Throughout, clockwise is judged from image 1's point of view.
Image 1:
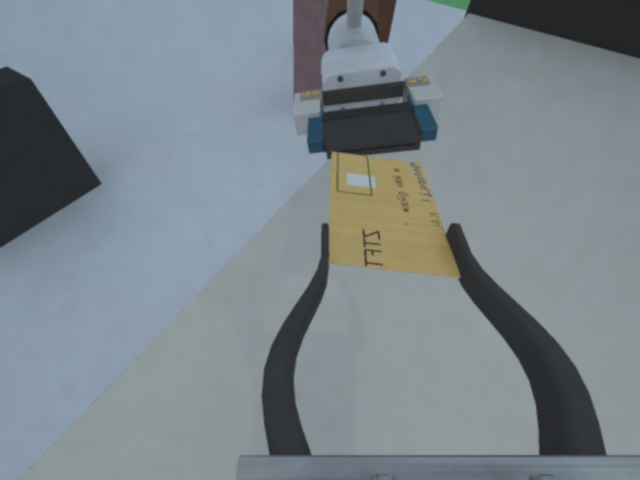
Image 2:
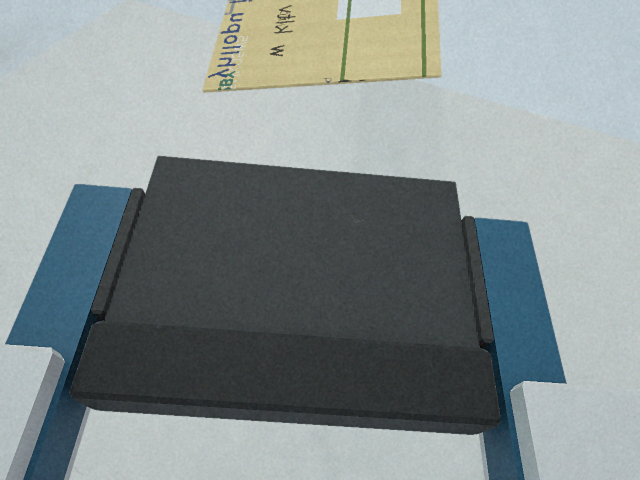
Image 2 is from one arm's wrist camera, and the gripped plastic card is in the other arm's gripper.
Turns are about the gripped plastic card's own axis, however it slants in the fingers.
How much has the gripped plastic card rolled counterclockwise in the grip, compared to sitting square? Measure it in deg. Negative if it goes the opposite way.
-7

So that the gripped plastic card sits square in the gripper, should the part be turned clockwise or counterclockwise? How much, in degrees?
counterclockwise, 7 degrees
